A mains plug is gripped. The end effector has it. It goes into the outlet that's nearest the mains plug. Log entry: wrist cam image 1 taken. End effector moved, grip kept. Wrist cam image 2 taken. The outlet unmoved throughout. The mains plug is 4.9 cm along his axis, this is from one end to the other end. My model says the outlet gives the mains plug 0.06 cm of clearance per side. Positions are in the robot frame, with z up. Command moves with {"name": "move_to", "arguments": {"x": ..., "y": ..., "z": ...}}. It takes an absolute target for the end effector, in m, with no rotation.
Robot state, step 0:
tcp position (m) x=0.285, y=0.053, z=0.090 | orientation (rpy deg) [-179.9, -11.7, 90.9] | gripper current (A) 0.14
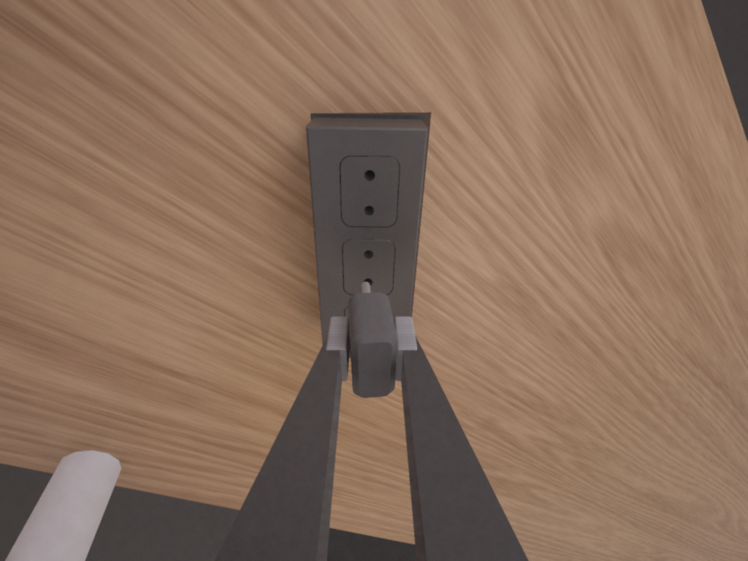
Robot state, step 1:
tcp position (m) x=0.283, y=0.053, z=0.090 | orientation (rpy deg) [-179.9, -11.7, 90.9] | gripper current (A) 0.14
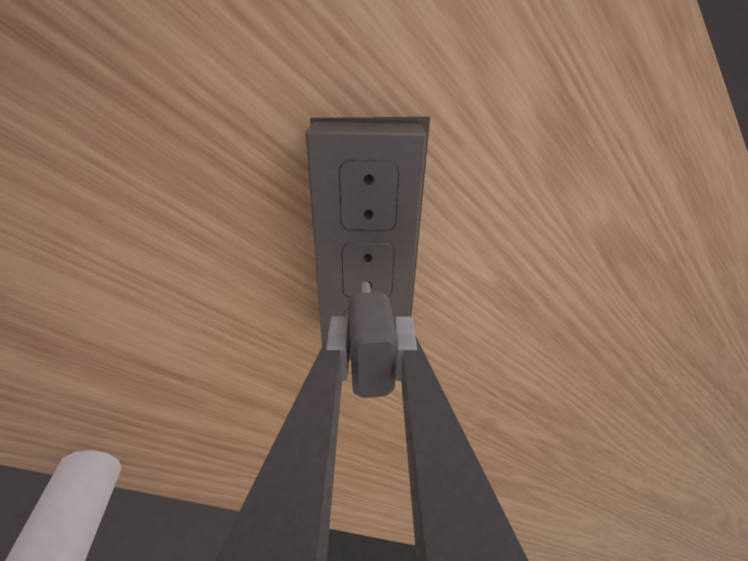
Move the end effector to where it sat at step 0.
{"name": "move_to", "arguments": {"x": 0.285, "y": 0.053, "z": 0.090}}
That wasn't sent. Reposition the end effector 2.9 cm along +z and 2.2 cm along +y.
{"name": "move_to", "arguments": {"x": 0.283, "y": 0.075, "z": 0.119}}
